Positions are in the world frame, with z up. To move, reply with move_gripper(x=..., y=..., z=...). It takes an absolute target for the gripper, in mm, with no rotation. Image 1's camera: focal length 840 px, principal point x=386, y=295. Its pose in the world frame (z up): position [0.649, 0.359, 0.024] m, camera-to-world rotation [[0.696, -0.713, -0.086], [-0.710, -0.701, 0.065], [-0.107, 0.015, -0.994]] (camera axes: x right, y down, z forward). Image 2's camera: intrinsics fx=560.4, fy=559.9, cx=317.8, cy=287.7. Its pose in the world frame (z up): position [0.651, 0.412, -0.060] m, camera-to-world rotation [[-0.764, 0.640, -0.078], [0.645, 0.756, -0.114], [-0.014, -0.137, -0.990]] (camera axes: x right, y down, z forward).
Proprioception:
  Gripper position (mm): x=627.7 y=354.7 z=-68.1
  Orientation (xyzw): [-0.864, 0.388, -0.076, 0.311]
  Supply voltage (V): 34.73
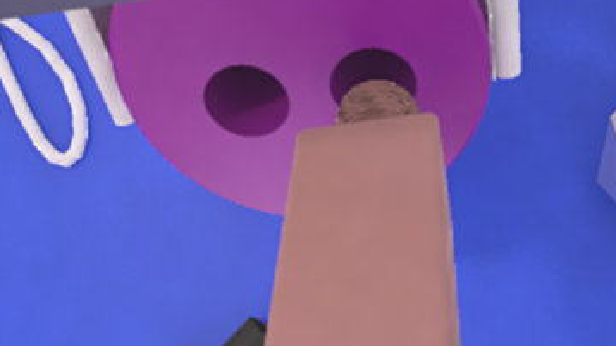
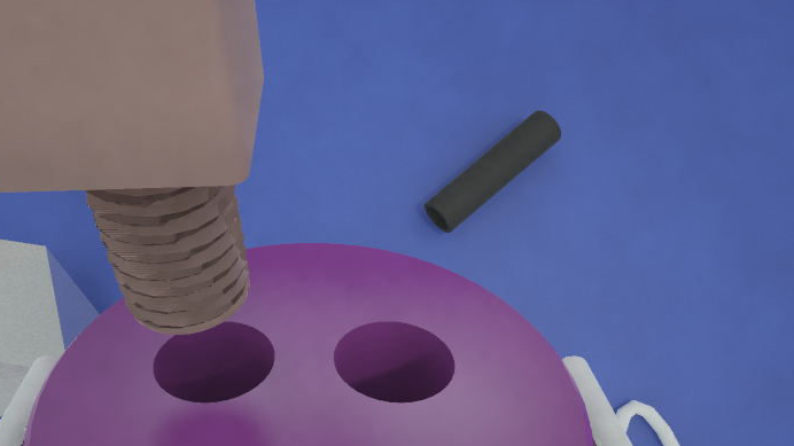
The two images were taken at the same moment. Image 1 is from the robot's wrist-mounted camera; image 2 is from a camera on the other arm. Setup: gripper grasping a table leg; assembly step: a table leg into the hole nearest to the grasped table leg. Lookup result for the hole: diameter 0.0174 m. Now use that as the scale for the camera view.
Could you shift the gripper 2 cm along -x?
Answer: move_gripper(x=607.7, y=354.7, z=-68.1)
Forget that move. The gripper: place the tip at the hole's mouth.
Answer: move_gripper(x=632.1, y=362.0, z=-78.1)
